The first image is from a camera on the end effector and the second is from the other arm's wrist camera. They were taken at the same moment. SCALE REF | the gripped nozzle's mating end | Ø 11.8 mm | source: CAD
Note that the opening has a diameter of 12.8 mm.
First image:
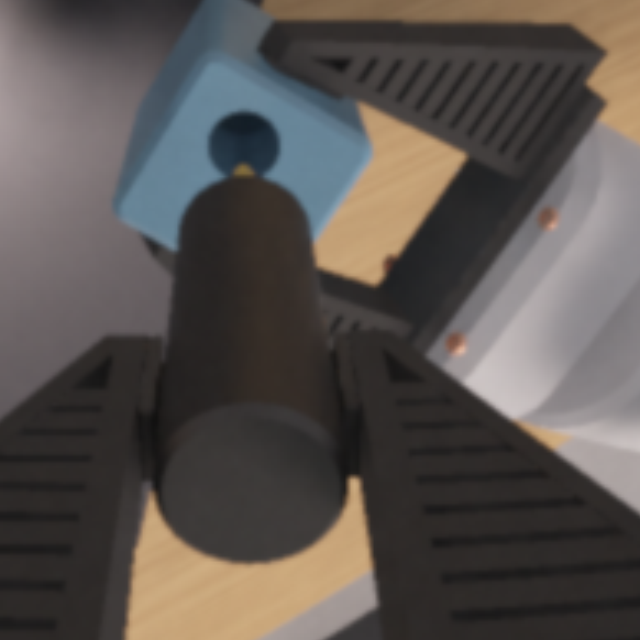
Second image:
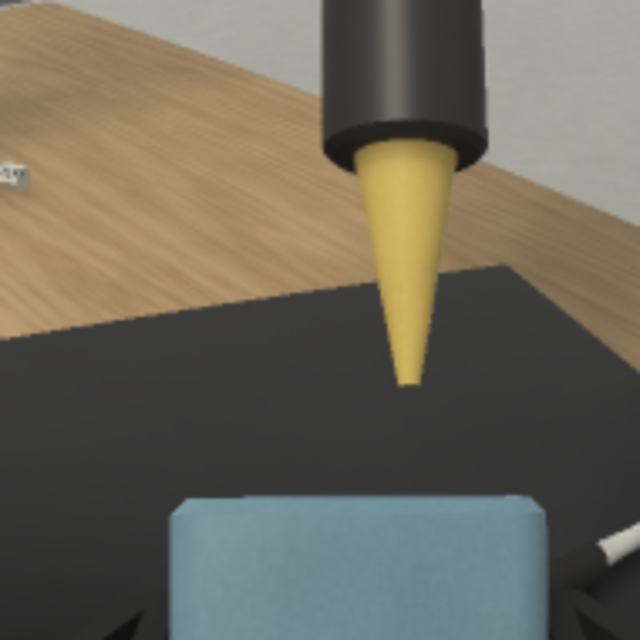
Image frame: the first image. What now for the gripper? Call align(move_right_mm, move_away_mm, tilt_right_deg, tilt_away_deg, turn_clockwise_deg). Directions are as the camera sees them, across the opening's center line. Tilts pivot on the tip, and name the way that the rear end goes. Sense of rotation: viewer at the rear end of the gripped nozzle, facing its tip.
align(0.2, 0.0, 0, 0, 0)
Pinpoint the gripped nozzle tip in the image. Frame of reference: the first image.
(243, 172)
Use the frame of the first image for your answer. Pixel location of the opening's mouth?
(243, 146)
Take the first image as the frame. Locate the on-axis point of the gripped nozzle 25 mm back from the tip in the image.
(244, 231)
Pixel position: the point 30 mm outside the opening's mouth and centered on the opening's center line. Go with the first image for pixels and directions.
(245, 208)
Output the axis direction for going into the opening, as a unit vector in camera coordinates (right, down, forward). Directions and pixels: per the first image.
[-0.02, -0.35, 0.94]
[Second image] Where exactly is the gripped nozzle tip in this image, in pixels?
(409, 385)
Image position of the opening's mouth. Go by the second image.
(411, 508)
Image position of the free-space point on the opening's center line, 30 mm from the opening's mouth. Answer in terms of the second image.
(408, 241)
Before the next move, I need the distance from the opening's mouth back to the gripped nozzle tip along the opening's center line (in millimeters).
14
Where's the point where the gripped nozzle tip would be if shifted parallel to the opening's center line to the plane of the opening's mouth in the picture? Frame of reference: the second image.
(410, 508)
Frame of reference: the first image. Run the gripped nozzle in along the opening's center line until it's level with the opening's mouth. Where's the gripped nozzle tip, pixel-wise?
(242, 146)
